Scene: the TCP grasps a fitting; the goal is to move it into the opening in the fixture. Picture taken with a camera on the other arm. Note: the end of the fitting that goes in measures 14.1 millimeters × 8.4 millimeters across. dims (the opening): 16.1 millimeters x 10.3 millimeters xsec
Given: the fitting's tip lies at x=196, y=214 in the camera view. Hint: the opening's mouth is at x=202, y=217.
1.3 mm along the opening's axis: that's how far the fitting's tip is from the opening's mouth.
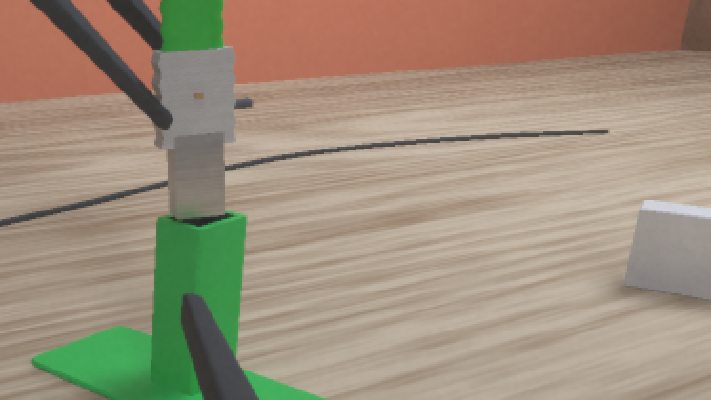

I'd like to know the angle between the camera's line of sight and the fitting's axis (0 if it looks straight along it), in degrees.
75°
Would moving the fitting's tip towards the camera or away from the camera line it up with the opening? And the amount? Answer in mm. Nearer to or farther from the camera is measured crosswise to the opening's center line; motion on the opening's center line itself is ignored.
Away, 2.2 mm
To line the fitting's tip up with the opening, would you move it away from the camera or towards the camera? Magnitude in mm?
Away, 2.2 mm
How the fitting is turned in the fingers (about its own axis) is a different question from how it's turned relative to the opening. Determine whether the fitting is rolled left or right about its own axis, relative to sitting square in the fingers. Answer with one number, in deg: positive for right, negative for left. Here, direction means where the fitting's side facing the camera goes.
-30
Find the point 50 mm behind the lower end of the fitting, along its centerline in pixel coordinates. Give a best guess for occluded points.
x=192, y=34
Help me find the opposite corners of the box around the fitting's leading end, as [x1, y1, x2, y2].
[170, 208, 223, 220]
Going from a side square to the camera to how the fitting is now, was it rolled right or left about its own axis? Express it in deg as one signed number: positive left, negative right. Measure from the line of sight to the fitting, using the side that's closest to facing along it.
-16
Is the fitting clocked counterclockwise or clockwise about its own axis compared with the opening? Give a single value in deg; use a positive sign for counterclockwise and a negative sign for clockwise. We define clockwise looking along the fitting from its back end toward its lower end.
-35
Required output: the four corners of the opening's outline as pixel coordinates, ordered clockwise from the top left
x=170, y=218, x=205, y=208, x=233, y=215, x=198, y=225
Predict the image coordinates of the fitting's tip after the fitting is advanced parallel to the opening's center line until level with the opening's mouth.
x=196, y=218
